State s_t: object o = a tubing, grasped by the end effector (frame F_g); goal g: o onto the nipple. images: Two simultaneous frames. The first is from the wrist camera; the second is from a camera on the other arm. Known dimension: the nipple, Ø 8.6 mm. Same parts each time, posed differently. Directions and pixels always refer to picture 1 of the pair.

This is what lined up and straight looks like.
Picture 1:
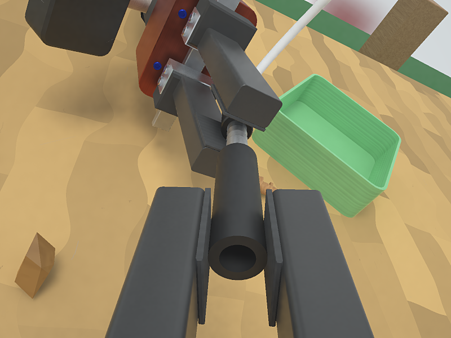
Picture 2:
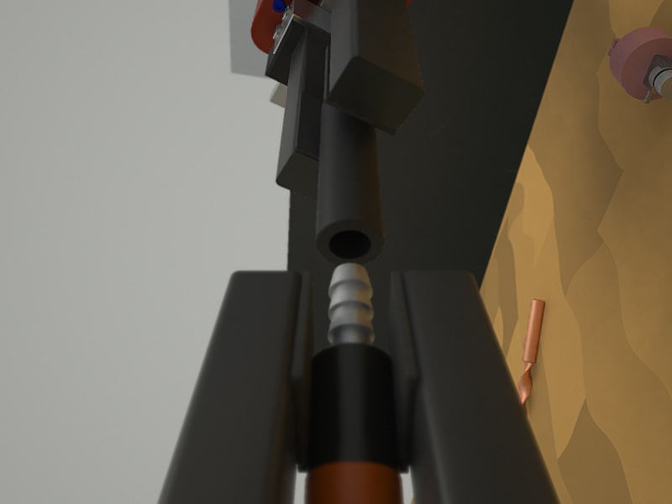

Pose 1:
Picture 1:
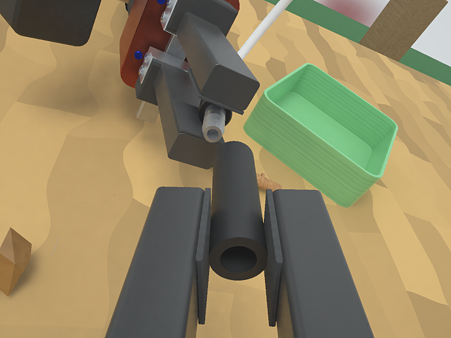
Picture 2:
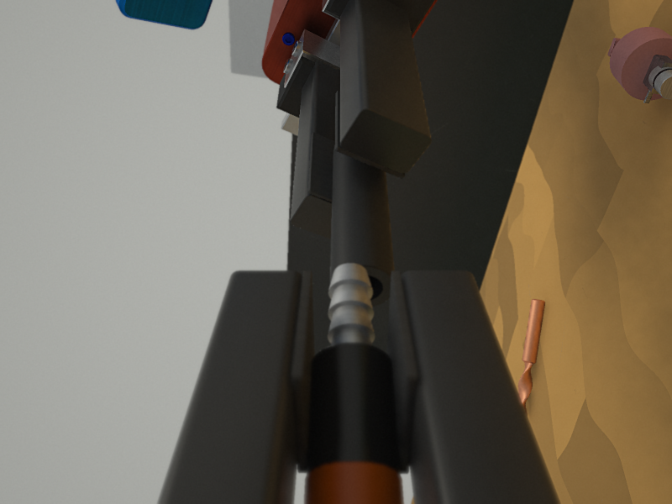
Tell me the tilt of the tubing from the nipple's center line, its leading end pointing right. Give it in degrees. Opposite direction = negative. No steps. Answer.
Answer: -1
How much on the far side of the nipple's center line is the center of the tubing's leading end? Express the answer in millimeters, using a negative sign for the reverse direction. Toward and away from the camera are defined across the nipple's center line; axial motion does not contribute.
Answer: 7.1
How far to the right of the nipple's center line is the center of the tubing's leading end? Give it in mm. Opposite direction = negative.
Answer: 8.1
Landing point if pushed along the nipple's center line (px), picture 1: [233, 152]

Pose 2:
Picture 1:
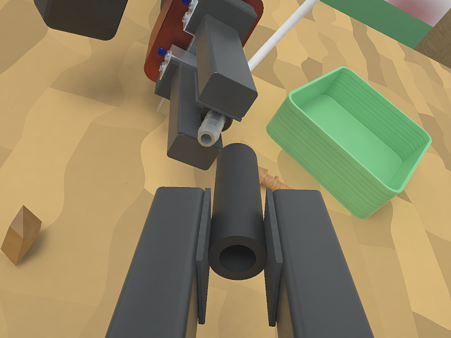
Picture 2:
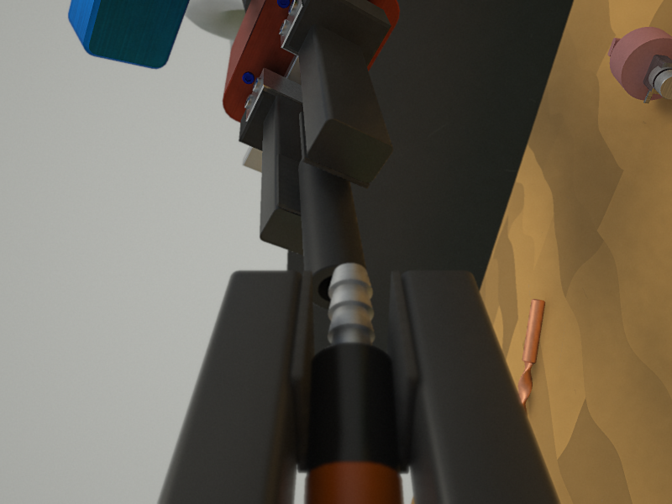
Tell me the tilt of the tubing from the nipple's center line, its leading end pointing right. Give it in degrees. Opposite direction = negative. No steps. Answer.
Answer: -7
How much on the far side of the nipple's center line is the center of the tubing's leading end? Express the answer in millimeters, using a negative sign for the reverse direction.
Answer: 0.0
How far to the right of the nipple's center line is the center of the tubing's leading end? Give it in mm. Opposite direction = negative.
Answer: 13.6
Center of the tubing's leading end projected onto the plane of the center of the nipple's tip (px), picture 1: [239, 151]

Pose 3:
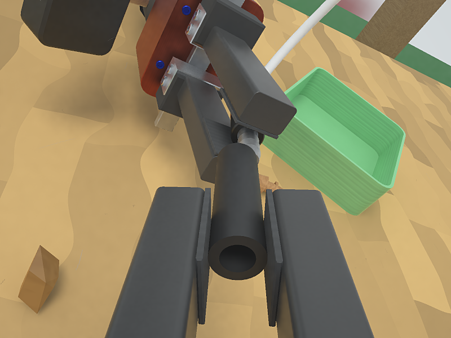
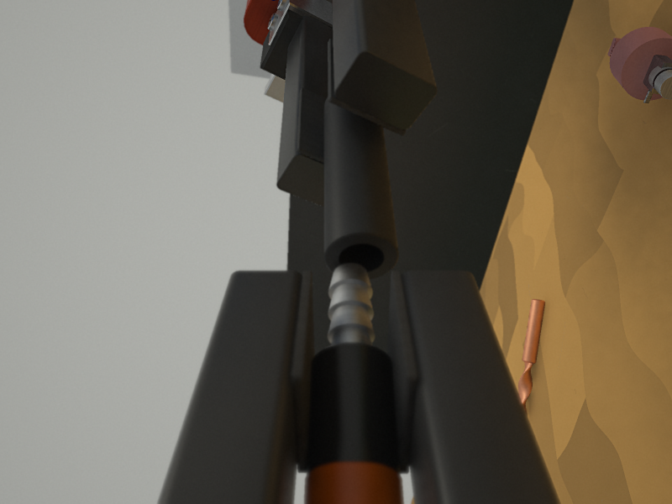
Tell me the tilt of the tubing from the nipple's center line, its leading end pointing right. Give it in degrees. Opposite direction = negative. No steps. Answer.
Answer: 1
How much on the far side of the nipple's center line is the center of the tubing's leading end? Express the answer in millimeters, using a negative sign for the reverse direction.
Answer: -0.6
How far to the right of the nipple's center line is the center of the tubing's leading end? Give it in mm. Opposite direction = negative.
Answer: -4.7
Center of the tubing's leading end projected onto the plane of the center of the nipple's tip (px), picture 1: [237, 159]

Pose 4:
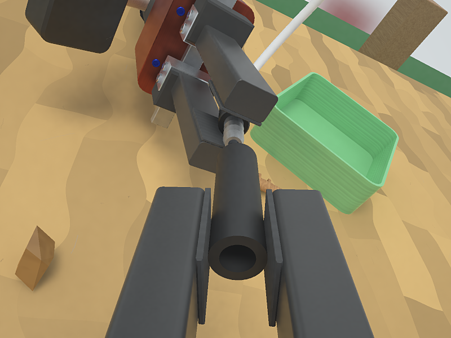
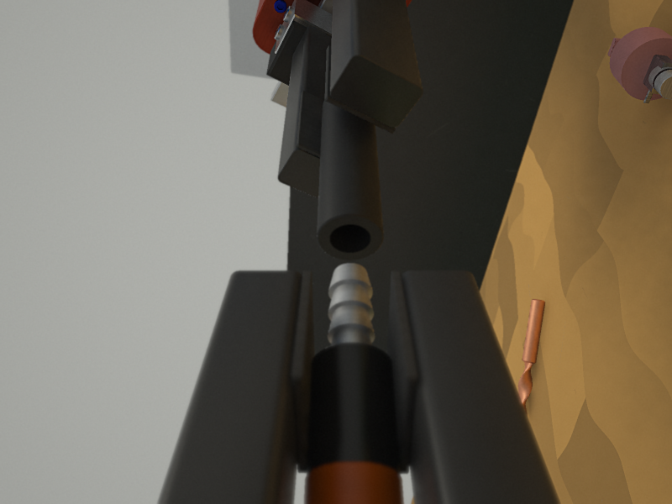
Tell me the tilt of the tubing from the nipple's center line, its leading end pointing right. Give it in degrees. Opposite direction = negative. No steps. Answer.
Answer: 0
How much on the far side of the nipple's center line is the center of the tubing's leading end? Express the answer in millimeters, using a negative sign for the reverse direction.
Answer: 1.0
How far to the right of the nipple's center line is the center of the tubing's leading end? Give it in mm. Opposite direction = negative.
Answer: 1.4
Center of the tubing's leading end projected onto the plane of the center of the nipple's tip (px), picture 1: [237, 146]

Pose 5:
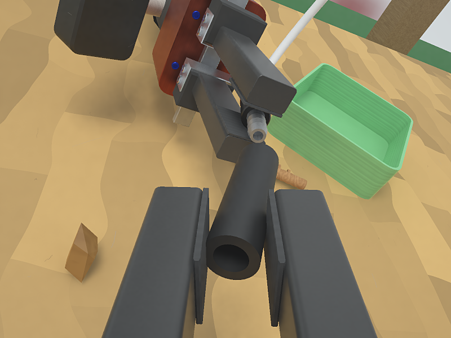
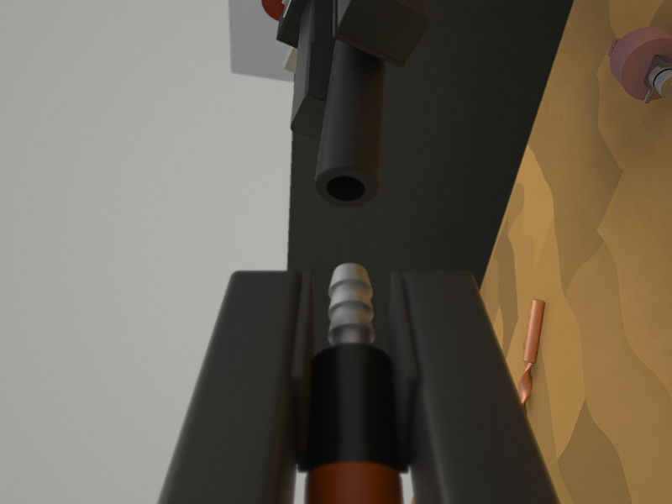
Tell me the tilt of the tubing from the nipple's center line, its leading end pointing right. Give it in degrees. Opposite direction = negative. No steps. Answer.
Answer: 11
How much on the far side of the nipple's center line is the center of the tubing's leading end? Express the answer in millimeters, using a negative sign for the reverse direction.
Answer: -1.6
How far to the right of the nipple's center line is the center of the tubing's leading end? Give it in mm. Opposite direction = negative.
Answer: -0.9
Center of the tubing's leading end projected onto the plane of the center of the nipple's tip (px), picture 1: [255, 132]
